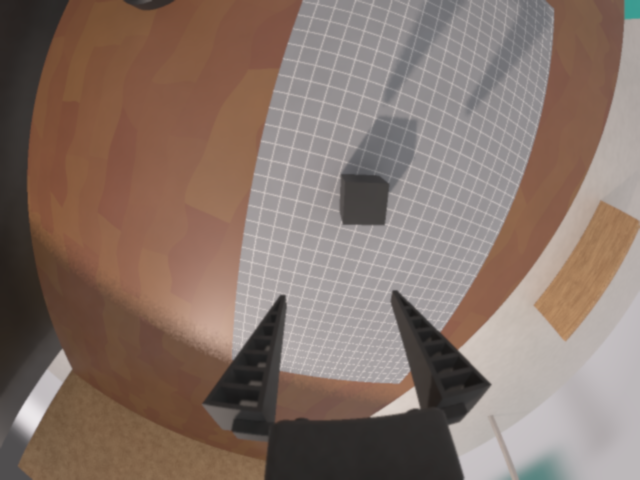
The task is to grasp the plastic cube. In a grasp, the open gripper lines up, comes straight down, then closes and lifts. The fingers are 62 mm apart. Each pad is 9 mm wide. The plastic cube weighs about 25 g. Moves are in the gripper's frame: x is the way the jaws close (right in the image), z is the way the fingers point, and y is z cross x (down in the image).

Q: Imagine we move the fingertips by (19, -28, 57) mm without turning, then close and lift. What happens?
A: It's held firmly, and lifts cleanly.

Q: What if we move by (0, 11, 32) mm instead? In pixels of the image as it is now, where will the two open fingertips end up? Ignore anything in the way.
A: (292, 283) and (378, 280)

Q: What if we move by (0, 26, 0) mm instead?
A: (290, 331) and (385, 327)

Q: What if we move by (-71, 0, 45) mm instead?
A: (204, 262) and (280, 261)

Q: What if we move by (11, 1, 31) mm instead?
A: (307, 272) and (394, 269)
